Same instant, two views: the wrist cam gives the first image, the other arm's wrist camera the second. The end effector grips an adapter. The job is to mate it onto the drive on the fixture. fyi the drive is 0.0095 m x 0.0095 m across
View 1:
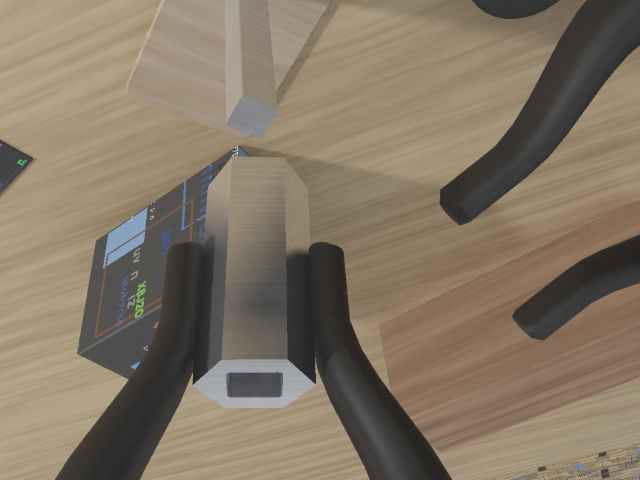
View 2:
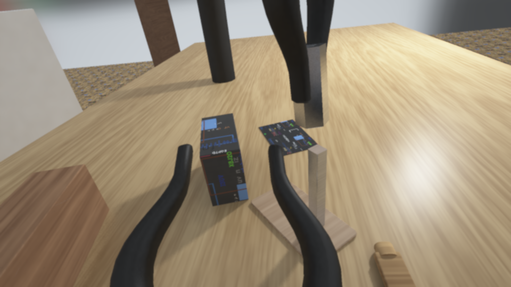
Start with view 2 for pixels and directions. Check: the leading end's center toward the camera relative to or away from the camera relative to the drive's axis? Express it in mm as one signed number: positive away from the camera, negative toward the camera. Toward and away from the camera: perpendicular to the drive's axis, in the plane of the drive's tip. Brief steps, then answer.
View 2: leading end at (312, 122), drive at (317, 149)
View 1: leading end at (258, 186), drive at (251, 117)
Let g be the gap along the axis, d the offset away from view 2's camera, and s the offset to the right in view 2
s ≈ -3.5 mm
In view 2 it looks 17.4 mm out along the axis: 0.84 g + 0.54 d + 0.01 s = 17.4
In view 1 it looks 0.6 mm across the axis (right is positive): -0.95 d - 0.31 s = 0.6
Solving: g = 20.4 mm, d = 0.5 mm
Answer: +0.5
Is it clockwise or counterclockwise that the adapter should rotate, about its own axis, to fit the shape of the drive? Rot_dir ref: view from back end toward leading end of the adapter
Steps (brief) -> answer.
Across its leading end, its midline runs from (298, 121) to (326, 123)
Matched to the drive, that would run from (302, 119) to (322, 125)
So it's rolled about 26° counterclockwise
Answer: Clockwise
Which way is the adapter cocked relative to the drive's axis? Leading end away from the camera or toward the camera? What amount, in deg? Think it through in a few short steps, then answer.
If it were straight, the adapter would be seen about 63° from end-on
It's seen about 68° from end-on
Its back end leans 68 - 63 = 5° away from the camera, so its leading end points toward the camera
Answer: Toward, 5°
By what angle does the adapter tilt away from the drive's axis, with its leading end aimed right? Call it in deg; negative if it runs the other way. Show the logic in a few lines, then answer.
Leading end at (312, 122)
30 mm back along its center line: (308, 76)
If it were straight, that would be at (312, 77)
The difference has a component of 3.3 px left
At about 1.71 px/mm, that's 3.3 / 1.71 = 1.9 mm
Its back end leans asin(1.9 / 30) = 4° that way, so its leading end points right
Answer: +4
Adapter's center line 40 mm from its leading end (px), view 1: (255, 347)
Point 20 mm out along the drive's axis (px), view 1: (254, 173)
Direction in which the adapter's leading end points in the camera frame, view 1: [-0.04, -0.79, 0.62]
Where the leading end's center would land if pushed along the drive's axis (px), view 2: (312, 148)
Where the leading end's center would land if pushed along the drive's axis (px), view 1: (255, 129)
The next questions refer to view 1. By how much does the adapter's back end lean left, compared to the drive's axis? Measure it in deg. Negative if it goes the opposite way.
+3
